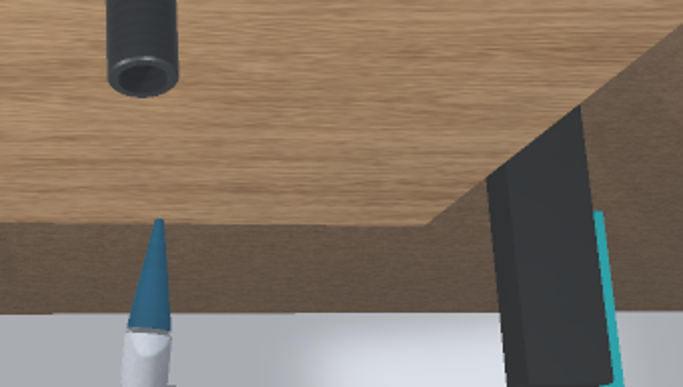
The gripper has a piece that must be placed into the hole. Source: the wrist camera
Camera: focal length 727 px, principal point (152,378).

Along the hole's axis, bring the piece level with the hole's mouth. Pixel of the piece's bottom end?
(155,64)
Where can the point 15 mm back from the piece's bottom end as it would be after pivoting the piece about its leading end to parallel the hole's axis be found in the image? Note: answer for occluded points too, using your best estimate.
(162,304)
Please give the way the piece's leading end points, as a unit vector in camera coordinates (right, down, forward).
[0.10, -1.00, 0.01]
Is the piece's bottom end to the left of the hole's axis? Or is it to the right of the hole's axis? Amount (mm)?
2 mm right
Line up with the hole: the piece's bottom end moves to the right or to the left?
left
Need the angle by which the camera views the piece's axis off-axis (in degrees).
77
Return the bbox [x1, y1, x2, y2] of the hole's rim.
[117, 65, 168, 93]
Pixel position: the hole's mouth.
(143,79)
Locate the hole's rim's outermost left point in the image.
(117,80)
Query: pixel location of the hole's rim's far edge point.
(143,93)
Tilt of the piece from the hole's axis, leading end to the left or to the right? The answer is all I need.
right
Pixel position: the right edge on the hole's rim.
(168,79)
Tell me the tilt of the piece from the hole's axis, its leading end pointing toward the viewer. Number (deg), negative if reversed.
+8
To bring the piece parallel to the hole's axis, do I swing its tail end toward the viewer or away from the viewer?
toward
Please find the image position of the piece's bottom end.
(159,219)
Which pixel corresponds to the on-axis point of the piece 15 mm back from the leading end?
(151,306)
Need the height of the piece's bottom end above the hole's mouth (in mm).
29
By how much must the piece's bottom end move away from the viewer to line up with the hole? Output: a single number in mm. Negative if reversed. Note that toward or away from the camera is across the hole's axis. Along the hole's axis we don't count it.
+5
